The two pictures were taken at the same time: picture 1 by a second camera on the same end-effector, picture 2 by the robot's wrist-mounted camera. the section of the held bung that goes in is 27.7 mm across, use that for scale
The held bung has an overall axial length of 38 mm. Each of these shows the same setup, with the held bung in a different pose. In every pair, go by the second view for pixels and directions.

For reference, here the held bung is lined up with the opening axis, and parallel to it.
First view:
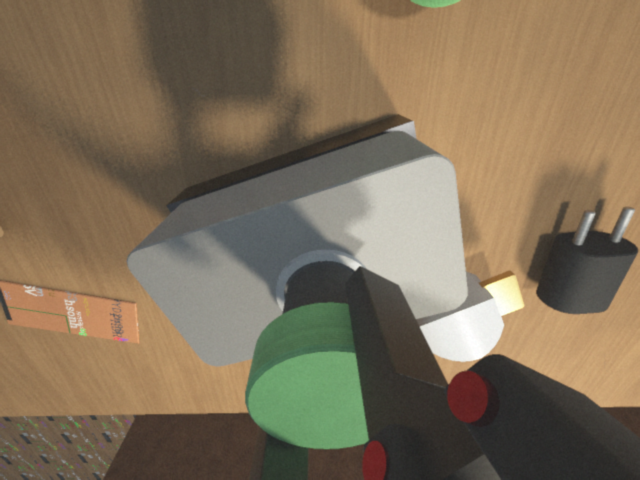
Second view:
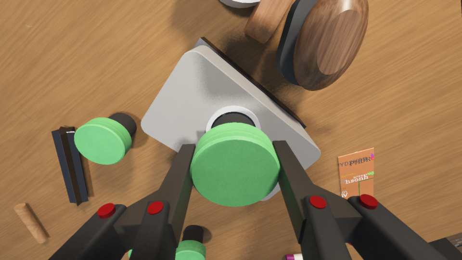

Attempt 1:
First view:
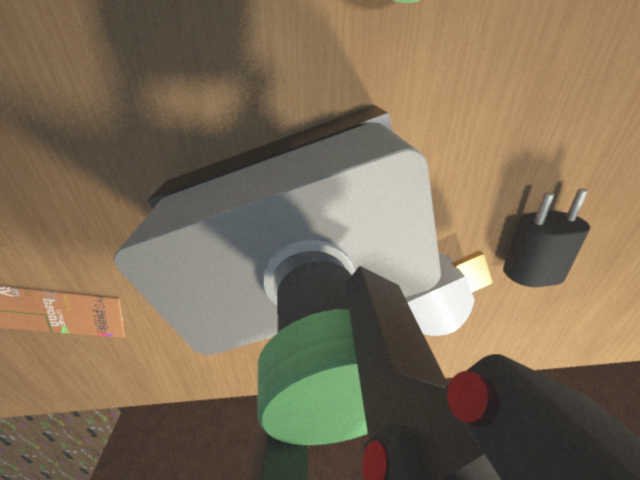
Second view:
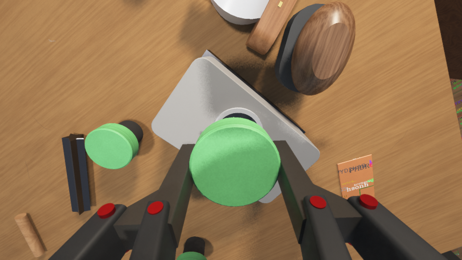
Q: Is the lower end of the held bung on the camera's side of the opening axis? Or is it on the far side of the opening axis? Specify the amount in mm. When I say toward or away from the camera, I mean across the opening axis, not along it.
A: 0.0 mm
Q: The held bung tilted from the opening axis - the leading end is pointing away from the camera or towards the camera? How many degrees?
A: 6 degrees away
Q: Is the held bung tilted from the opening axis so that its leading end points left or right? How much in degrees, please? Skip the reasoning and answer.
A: 1 degree left
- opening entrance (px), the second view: (237,133)
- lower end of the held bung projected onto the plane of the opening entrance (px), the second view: (232,133)
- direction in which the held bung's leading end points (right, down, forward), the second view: [-0.01, -0.29, 0.96]

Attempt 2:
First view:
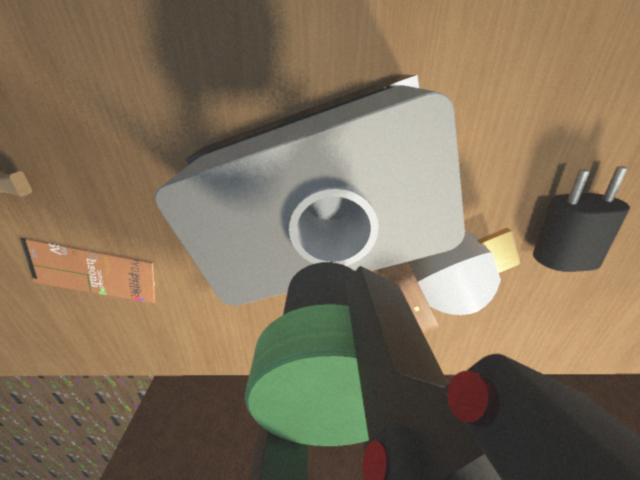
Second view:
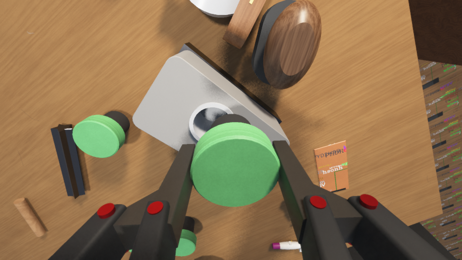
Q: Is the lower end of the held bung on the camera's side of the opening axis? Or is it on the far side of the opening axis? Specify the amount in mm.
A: 5.0 mm to the camera's side
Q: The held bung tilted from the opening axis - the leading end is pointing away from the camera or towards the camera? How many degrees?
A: 1 degree away
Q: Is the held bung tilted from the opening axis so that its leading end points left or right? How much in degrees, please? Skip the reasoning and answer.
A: 1 degree left
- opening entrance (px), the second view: (212,125)
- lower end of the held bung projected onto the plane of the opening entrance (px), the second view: (230,119)
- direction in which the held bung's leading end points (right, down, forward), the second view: [-0.05, -0.46, 0.89]

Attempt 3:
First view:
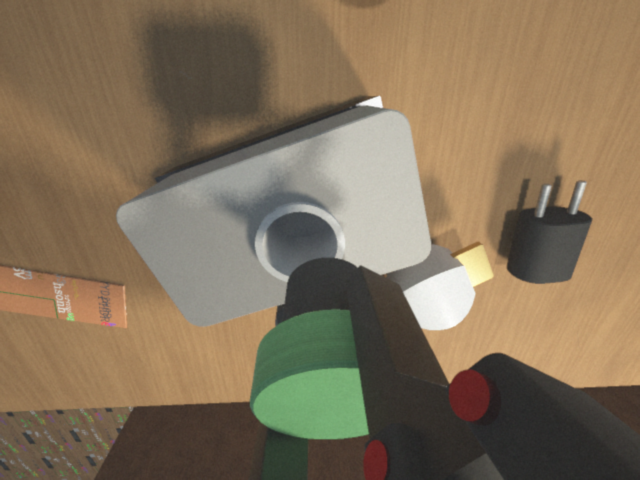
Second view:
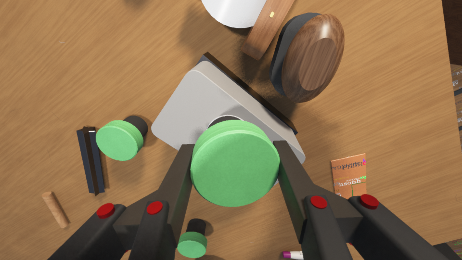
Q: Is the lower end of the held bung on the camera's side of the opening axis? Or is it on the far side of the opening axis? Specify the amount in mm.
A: 10.9 mm to the camera's side
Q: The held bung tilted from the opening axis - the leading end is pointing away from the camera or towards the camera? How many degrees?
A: 7 degrees away
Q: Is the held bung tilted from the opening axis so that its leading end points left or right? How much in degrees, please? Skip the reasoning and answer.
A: 9 degrees left
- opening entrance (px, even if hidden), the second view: (228,137)
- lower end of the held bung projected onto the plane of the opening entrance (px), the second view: (229,124)
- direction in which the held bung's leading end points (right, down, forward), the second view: [-0.12, -0.38, 0.92]
